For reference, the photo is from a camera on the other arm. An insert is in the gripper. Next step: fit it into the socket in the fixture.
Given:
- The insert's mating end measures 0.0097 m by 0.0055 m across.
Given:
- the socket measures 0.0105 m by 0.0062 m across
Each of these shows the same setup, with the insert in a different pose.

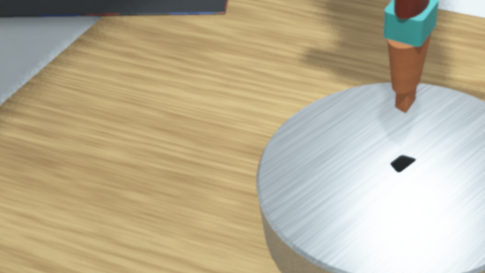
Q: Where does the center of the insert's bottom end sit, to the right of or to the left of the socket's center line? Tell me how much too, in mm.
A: 0 mm
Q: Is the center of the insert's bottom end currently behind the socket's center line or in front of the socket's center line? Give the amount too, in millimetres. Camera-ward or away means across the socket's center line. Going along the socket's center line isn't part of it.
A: 0 mm
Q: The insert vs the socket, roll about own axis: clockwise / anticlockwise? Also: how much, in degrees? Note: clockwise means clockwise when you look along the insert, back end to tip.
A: Anticlockwise, 18 deg
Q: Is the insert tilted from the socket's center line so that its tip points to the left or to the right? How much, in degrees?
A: Left, 2 deg
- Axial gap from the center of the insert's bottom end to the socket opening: 29 mm

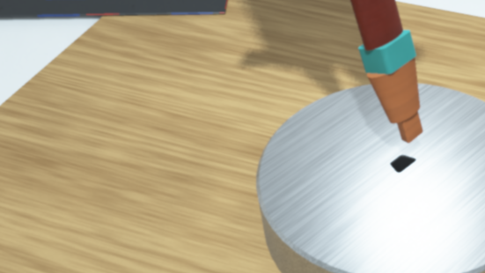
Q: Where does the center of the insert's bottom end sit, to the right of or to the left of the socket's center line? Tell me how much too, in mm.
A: Right, 3 mm
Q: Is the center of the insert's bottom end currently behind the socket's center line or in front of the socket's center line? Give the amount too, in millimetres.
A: Behind, 4 mm
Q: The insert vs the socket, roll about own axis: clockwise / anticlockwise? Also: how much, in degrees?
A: Anticlockwise, 3 deg
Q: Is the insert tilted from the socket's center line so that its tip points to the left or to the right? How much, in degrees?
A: Right, 17 deg
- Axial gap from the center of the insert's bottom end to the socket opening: 11 mm

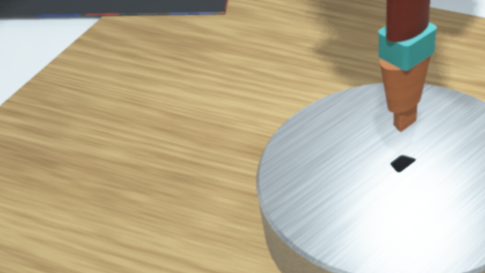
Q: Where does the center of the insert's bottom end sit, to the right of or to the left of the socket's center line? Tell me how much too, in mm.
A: 0 mm
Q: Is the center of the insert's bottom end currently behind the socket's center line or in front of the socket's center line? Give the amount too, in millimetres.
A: 0 mm
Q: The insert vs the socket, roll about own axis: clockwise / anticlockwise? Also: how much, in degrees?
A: 0 deg
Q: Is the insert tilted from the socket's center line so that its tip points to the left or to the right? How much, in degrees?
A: 0 deg
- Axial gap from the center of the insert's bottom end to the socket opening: 20 mm

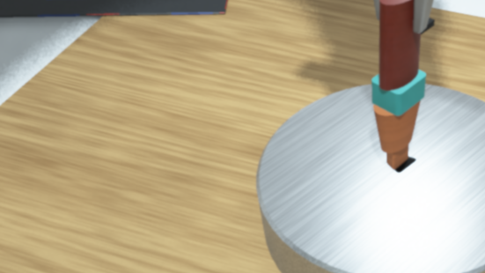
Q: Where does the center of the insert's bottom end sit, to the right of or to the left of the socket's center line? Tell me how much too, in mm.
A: Left, 2 mm
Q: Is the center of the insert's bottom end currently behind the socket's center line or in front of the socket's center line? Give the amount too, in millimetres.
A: 0 mm
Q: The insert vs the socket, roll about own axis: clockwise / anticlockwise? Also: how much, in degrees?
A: Anticlockwise, 2 deg
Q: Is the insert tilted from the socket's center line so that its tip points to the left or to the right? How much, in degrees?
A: 0 deg
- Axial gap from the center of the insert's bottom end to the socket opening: 1 mm

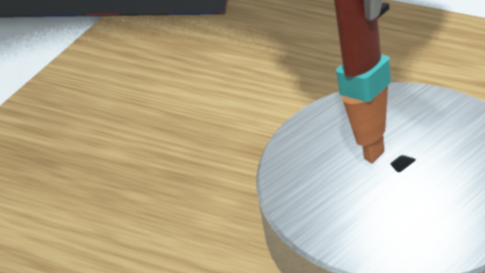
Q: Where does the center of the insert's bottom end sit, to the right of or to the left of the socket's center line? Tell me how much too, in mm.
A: Left, 11 mm
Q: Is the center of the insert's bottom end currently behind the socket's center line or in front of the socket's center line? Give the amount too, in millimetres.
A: In front, 2 mm
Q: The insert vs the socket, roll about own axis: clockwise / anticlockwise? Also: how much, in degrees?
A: Anticlockwise, 10 deg
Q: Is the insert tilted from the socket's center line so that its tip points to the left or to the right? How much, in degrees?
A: Right, 6 deg
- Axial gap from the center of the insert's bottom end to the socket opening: 5 mm

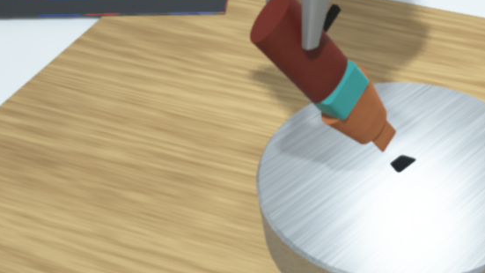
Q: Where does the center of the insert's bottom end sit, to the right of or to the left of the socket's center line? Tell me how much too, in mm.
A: Left, 7 mm
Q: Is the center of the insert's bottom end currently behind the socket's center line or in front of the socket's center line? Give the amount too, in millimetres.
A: In front, 8 mm
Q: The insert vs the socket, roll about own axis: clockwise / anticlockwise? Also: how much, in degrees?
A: Anticlockwise, 2 deg
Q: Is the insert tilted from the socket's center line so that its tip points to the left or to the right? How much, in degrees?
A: Right, 27 deg
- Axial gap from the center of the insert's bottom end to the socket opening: 19 mm

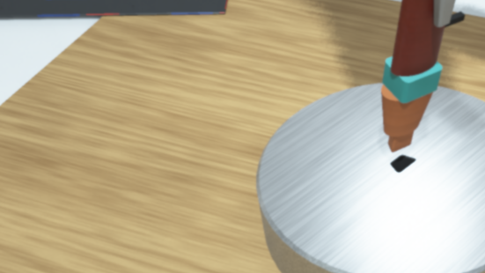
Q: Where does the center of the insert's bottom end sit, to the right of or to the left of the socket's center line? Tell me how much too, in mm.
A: Left, 2 mm
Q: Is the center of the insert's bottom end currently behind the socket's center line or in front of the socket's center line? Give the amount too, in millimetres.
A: 0 mm
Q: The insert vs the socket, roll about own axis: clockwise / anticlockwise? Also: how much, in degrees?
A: Clockwise, 12 deg
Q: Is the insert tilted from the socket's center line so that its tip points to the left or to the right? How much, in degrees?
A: Left, 7 deg
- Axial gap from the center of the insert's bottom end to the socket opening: 9 mm

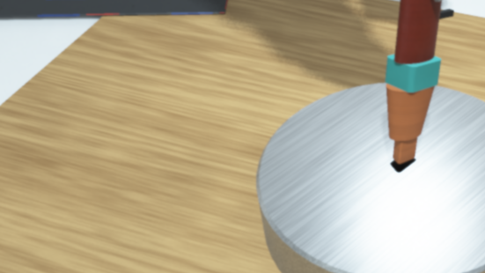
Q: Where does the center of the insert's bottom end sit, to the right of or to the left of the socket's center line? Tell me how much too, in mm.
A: 0 mm
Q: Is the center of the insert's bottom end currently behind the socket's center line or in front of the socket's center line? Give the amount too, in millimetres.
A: In front, 4 mm
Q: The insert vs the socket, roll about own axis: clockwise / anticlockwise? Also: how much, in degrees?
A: Clockwise, 3 deg
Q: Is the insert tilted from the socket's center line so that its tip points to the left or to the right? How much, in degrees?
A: Left, 4 deg
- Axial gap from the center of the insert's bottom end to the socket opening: 6 mm
